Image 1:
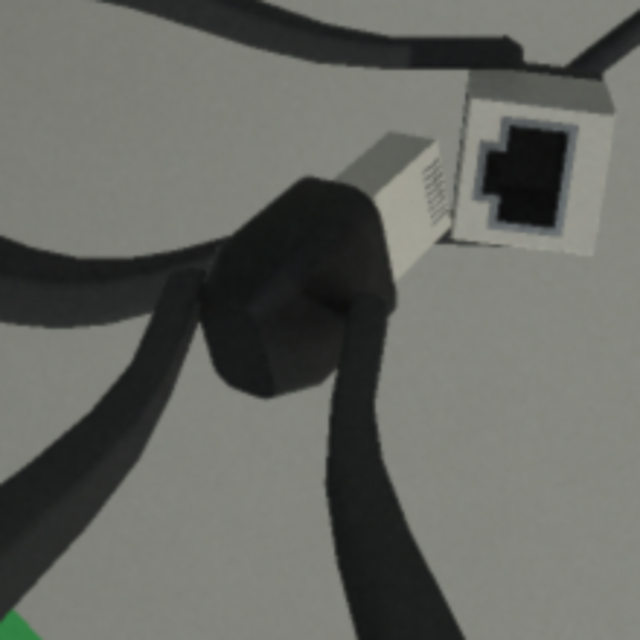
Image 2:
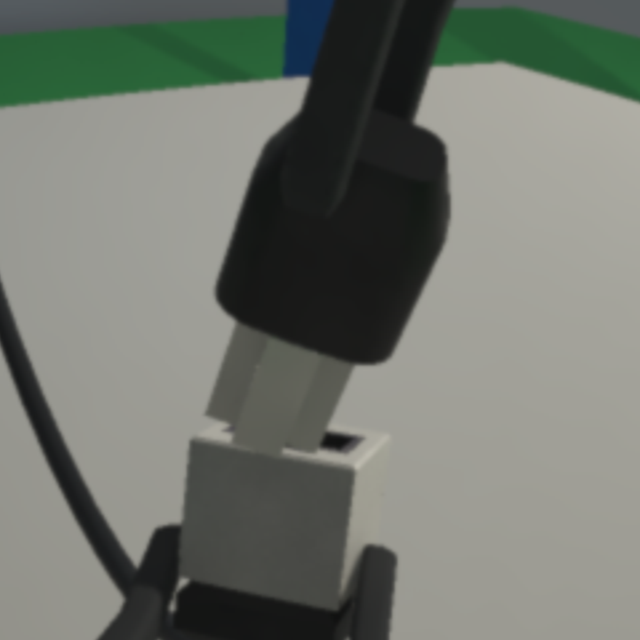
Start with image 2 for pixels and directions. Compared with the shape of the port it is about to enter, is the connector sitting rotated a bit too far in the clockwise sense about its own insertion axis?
No

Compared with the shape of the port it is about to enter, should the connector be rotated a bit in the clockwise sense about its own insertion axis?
Yes

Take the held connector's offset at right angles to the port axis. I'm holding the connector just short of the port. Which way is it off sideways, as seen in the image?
Left.

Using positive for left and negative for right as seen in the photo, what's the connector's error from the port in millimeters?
+3 mm

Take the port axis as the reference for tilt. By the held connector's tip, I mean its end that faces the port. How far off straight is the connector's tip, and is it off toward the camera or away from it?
33°, away from the camera

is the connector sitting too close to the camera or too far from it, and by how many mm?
too close to the camera, 13 mm

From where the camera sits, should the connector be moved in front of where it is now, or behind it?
behind

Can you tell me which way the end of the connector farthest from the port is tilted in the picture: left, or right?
Right

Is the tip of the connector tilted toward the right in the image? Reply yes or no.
no
